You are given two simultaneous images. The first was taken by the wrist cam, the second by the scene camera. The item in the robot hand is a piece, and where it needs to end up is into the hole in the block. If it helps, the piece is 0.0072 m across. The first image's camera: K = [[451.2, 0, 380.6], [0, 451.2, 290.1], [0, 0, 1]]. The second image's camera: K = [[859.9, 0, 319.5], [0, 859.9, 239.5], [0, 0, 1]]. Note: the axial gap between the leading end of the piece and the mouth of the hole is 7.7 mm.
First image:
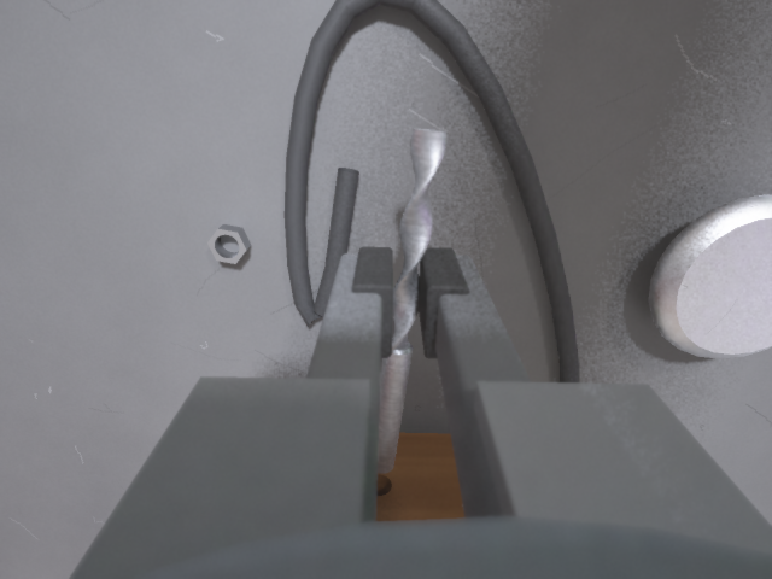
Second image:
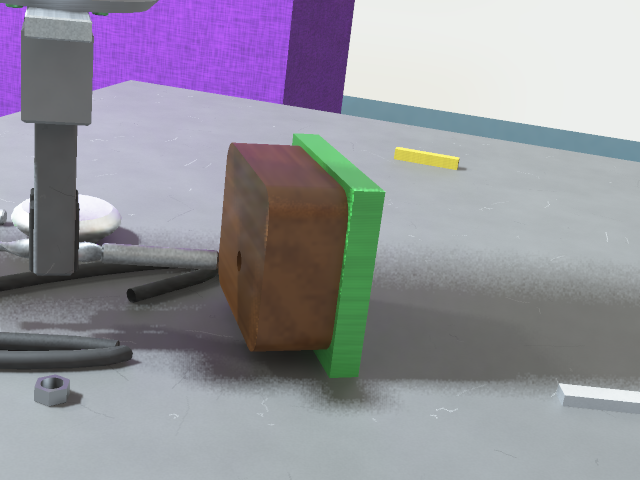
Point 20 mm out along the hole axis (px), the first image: (379, 431)

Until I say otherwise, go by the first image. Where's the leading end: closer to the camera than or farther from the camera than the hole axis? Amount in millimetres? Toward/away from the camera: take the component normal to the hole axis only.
0.0 mm
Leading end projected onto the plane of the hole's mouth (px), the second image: (238, 260)
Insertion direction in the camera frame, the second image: [0.95, 0.01, 0.30]
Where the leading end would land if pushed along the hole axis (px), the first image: (381, 485)
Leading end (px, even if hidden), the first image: (381, 465)
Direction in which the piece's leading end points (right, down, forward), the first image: [-0.11, 0.90, 0.43]

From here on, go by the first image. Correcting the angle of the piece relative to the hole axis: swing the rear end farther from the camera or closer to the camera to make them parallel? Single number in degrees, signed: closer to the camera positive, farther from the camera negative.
-1
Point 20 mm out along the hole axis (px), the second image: (184, 260)
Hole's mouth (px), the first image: (378, 485)
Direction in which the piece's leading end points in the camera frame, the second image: [0.97, 0.07, 0.22]

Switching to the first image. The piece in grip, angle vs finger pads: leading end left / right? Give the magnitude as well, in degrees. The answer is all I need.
6° left
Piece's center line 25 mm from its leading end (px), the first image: (391, 396)

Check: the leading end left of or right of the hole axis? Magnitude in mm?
0.6 mm right

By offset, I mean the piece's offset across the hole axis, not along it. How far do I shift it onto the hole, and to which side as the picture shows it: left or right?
0.6 mm to the left
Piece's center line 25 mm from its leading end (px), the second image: (148, 255)
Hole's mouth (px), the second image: (239, 261)
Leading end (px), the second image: (218, 260)

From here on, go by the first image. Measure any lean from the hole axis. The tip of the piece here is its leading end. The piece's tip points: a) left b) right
a

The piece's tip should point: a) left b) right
b
